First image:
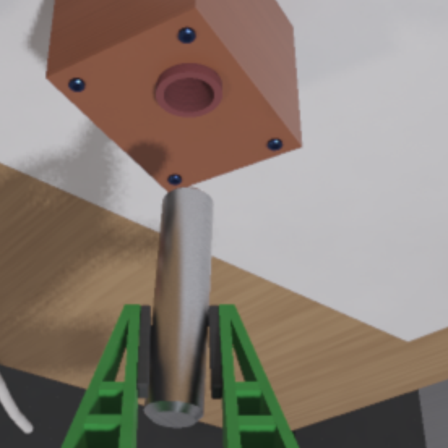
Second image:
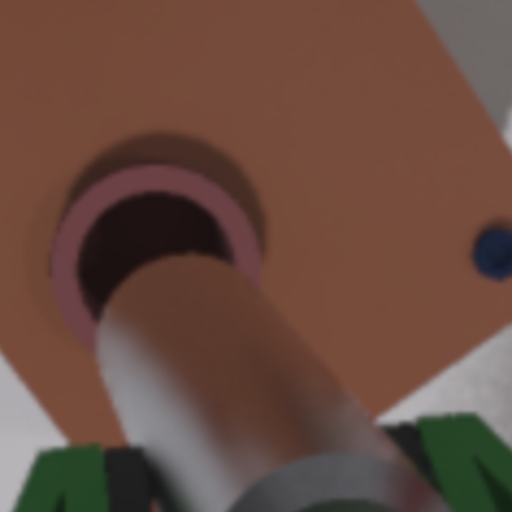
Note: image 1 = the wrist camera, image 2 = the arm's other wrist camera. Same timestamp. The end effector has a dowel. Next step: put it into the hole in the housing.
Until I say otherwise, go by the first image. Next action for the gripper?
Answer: Swing the dowel's tail end 2.7° right, pivoting on its tip. Then guide it straight in.
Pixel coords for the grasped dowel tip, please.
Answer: (188, 197)
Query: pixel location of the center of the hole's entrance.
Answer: (189, 95)
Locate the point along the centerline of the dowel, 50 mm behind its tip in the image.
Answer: (174, 409)
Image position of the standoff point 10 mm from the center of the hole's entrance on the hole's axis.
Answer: (188, 128)
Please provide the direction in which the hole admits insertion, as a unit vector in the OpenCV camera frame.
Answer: [0.03, -0.87, 0.48]
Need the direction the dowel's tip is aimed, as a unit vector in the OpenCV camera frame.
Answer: [0.08, -0.86, 0.50]
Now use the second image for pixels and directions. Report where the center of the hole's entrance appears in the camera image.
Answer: (156, 271)
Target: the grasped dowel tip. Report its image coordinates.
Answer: (185, 340)
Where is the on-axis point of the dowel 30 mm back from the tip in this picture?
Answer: (258, 460)
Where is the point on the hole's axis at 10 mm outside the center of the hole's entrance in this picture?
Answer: (165, 291)
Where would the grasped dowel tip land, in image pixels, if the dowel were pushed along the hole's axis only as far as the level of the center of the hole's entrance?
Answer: (156, 271)
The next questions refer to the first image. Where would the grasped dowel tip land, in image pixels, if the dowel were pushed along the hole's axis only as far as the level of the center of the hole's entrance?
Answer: (189, 95)
